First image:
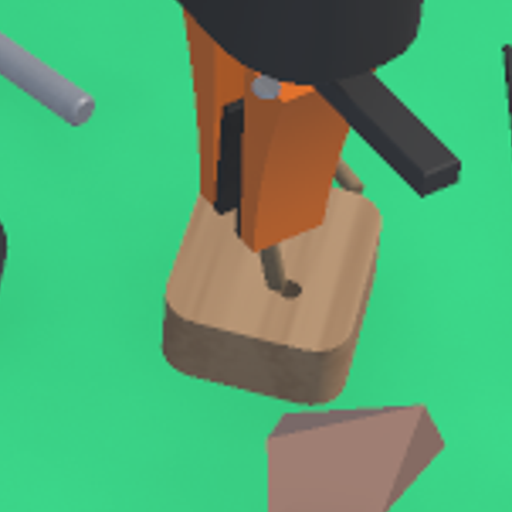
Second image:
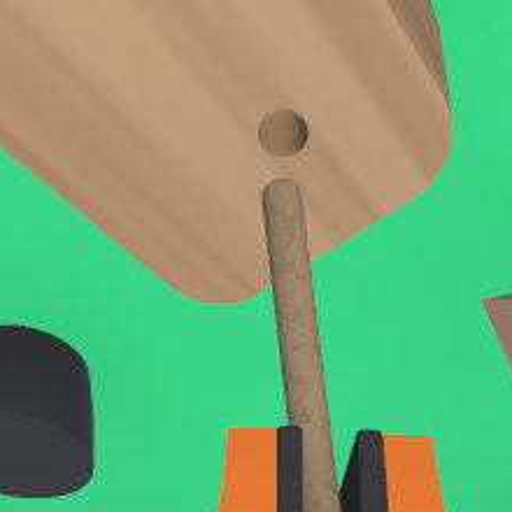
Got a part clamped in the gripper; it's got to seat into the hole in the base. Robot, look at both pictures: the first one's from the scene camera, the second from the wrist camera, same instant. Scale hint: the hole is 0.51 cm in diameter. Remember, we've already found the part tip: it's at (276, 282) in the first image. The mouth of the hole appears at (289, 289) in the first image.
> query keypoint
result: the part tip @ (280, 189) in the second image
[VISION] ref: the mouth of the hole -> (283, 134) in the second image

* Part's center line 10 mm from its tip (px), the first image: (271, 259)
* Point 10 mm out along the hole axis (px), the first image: (292, 254)
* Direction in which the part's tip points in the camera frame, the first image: [0.22, 0.63, 0.75]
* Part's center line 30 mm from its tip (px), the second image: (314, 468)
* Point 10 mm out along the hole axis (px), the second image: (282, 202)
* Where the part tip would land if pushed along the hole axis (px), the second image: (281, 165)
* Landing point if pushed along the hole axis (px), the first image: (275, 295)

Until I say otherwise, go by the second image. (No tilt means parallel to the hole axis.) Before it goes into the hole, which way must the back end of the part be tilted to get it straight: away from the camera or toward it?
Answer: The back end must be tilted 18° toward the camera.

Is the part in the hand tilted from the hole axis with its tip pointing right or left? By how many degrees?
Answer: Left, 7 degrees

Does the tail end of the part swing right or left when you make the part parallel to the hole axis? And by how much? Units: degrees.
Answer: Left, 7 degrees

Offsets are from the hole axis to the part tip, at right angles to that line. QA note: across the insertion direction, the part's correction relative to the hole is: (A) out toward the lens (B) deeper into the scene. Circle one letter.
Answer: A

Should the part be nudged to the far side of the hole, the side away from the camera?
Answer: No

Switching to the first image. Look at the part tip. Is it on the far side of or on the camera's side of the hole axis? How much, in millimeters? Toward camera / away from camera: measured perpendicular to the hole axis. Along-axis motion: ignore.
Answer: Camera's side, 2.3 mm
